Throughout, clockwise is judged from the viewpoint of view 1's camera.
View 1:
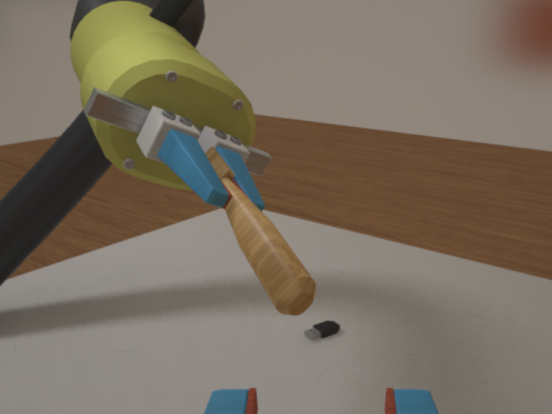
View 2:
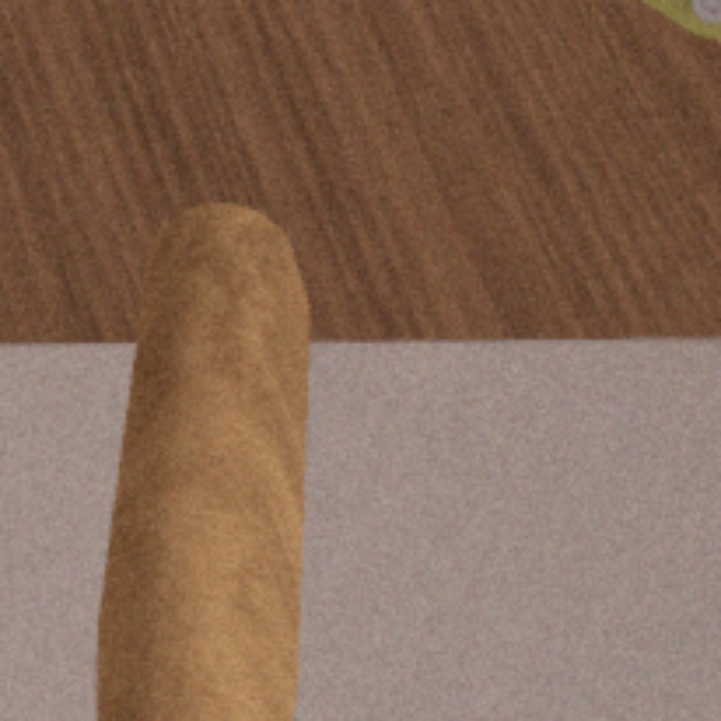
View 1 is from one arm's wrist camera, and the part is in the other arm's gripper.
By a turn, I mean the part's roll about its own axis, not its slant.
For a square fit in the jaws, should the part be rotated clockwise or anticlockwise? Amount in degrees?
Anticlockwise, 17°
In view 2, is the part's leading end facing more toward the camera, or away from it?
Away
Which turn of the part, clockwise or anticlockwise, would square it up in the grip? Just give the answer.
Anticlockwise
